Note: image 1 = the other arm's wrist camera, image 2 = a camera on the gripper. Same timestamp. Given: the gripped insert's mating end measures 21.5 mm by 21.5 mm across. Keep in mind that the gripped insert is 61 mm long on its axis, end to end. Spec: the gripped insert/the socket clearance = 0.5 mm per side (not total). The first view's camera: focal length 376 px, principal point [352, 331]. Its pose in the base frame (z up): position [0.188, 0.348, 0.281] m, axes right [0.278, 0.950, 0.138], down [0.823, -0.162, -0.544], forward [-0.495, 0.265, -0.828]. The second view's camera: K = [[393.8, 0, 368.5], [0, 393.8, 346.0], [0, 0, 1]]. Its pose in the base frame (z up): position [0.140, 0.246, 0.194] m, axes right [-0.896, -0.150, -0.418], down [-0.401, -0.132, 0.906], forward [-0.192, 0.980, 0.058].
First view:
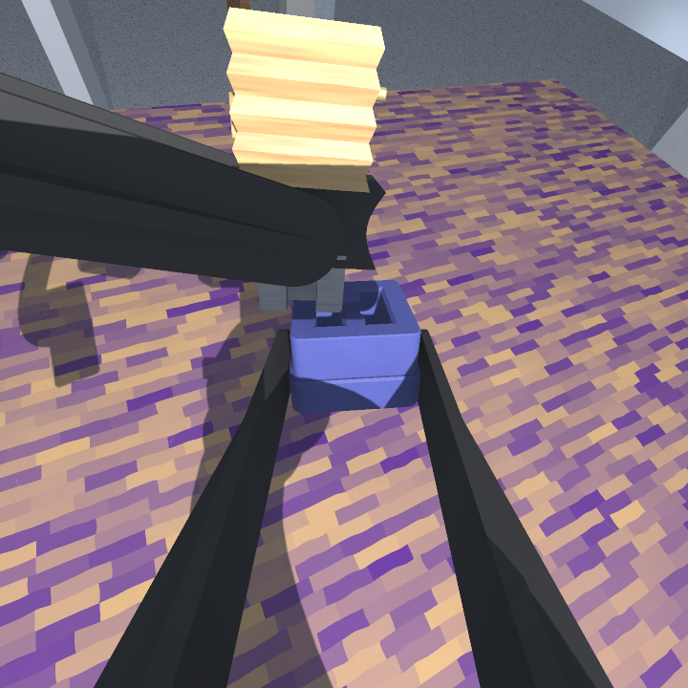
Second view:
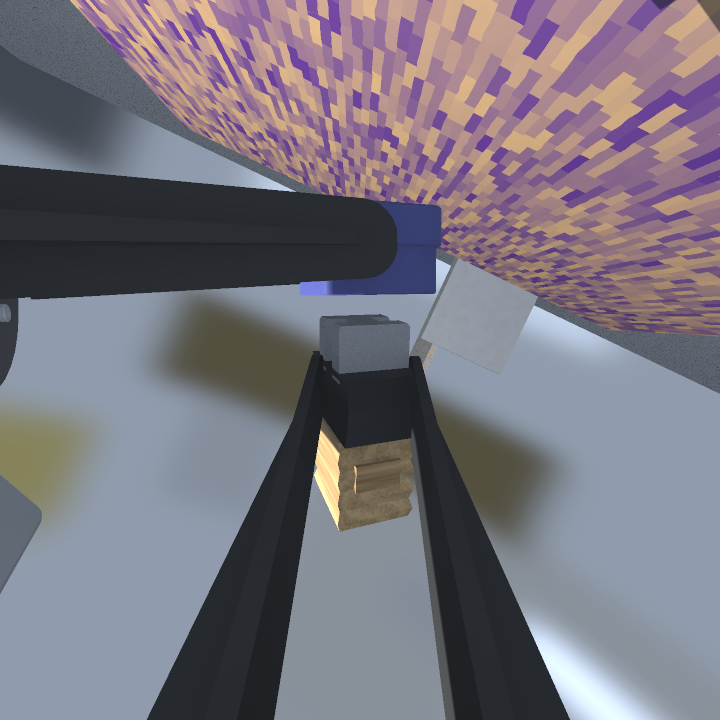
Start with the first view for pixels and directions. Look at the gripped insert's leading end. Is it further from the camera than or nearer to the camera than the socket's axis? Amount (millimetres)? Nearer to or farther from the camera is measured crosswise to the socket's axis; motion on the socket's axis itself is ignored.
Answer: Nearer, 6 mm
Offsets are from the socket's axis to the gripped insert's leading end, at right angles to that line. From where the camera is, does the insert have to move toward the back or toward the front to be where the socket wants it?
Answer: back
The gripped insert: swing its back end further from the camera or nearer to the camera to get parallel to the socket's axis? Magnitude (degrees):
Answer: 0 deg
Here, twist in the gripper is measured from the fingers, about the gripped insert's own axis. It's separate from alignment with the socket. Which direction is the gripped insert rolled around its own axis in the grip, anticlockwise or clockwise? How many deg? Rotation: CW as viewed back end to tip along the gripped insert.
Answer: Clockwise, 21 deg
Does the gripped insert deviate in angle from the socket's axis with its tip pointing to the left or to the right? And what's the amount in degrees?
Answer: Left, 5 deg
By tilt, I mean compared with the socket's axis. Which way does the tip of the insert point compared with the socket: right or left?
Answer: Left
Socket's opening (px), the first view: [351, 305]
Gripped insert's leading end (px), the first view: [302, 294]
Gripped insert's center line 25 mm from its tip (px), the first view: [303, 206]
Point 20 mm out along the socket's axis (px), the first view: [351, 243]
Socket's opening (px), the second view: [363, 294]
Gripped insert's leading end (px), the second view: [362, 319]
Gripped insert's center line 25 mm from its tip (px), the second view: [361, 397]
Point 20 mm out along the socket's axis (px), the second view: [364, 352]
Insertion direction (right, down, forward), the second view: [-0.01, -0.99, -0.14]
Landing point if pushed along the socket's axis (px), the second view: [362, 294]
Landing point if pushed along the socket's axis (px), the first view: [303, 316]
